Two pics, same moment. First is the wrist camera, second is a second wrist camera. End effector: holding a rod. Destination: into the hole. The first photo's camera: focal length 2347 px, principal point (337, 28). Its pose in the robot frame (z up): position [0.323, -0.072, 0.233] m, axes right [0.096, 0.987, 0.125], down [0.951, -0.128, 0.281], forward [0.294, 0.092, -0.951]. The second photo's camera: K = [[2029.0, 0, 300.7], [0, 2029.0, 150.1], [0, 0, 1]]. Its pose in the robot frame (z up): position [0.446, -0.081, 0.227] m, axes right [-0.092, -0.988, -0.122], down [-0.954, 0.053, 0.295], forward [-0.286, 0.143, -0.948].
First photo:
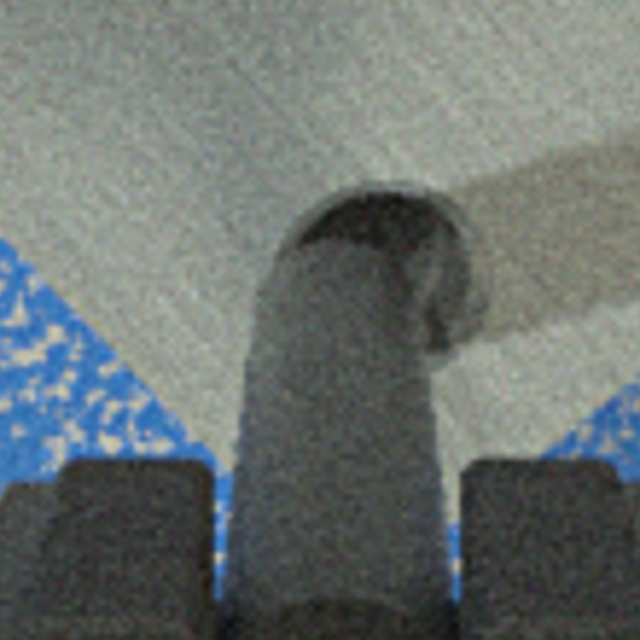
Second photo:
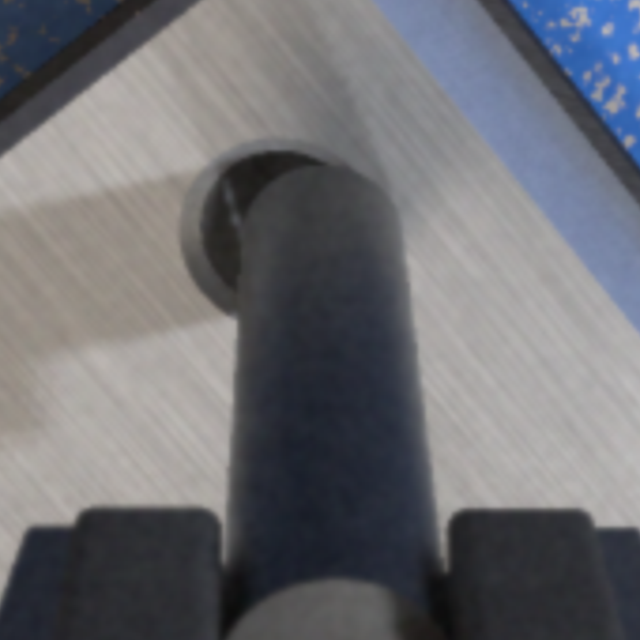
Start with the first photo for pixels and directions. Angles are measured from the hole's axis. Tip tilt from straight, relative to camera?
6° away from the camera.
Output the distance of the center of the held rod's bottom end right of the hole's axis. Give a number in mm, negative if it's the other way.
-4.0
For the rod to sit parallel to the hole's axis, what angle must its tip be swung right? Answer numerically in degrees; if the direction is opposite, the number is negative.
-6
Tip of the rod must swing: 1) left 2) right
1
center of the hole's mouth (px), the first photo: (382, 285)
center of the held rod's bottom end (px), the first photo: (337, 324)
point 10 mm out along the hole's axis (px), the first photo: (403, 340)
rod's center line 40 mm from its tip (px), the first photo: (337, 564)
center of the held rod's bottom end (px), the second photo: (322, 239)
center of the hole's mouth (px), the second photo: (280, 236)
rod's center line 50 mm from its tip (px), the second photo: (334, 605)
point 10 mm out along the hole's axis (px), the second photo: (263, 280)
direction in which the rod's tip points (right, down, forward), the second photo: [0.00, -0.37, 0.93]
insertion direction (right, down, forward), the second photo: [0.12, -0.30, 0.95]
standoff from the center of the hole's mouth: 3.7 mm
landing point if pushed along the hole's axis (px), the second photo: (328, 223)
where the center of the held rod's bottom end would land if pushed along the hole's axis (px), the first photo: (331, 304)
